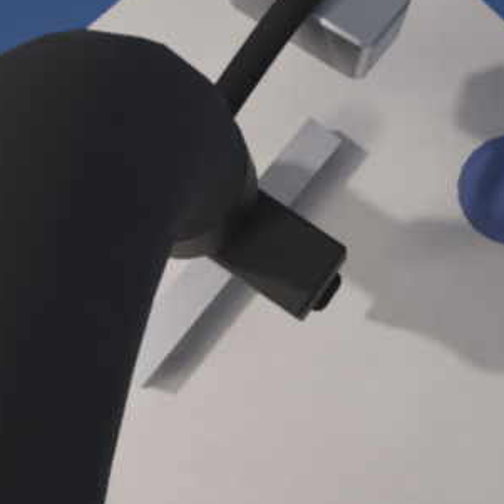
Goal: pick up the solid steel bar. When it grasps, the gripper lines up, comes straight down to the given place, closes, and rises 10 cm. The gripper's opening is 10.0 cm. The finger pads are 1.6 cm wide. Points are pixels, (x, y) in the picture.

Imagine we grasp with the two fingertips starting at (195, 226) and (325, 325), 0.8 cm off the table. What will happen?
It's held firmly, and lifts cleanly.
